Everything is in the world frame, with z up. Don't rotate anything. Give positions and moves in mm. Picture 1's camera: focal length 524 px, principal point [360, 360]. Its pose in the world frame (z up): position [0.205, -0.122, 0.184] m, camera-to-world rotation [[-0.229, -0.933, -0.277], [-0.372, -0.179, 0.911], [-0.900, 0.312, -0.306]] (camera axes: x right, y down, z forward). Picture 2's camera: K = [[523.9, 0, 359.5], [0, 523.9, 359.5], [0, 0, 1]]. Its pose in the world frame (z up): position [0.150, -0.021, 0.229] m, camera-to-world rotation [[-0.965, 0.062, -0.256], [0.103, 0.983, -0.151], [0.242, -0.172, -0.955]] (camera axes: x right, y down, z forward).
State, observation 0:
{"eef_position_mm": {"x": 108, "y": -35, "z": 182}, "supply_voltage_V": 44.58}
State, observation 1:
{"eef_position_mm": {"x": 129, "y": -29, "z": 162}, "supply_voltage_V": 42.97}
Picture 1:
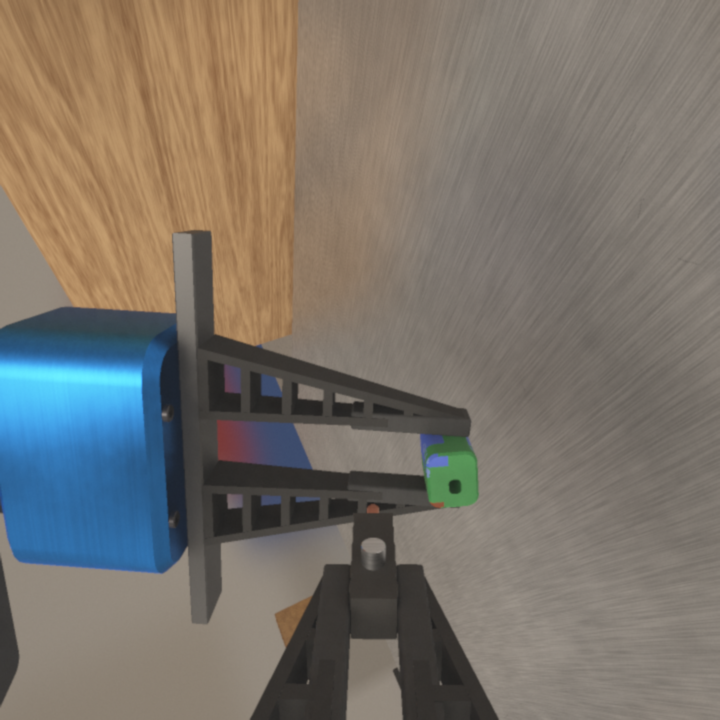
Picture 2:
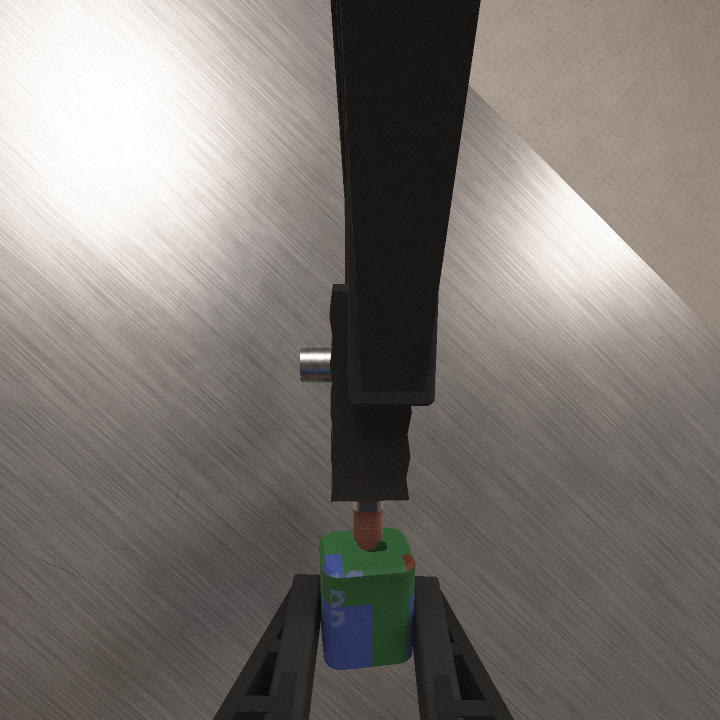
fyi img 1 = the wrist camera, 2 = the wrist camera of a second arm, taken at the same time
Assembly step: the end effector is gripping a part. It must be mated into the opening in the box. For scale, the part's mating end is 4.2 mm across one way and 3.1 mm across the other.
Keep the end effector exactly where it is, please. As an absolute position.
{"x": 129, "y": -29, "z": 162}
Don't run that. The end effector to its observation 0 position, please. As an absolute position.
{"x": 108, "y": -35, "z": 182}
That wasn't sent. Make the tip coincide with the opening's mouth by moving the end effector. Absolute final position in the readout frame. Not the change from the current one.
{"x": 121, "y": -23, "z": 135}
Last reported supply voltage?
42.97 V
